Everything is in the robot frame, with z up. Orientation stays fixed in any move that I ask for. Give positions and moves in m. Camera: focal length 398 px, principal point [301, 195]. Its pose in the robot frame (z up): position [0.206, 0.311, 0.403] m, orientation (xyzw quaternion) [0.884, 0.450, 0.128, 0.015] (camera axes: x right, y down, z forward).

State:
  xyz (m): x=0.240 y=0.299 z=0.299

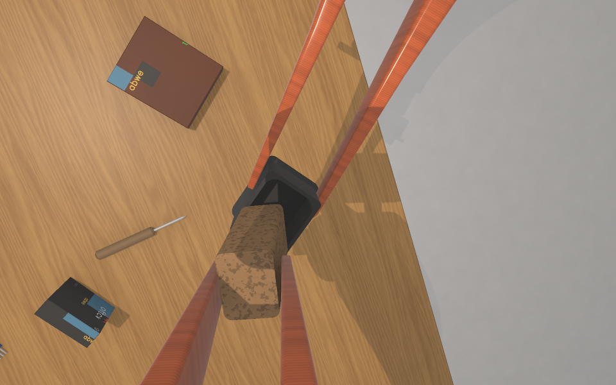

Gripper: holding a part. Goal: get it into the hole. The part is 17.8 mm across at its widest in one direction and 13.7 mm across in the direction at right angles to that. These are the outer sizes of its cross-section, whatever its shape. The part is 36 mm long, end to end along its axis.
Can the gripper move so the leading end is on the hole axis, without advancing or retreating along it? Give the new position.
x=0.238 y=0.304 z=0.300
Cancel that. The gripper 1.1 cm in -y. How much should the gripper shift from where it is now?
x=0.000 y=-0.011 z=0.000
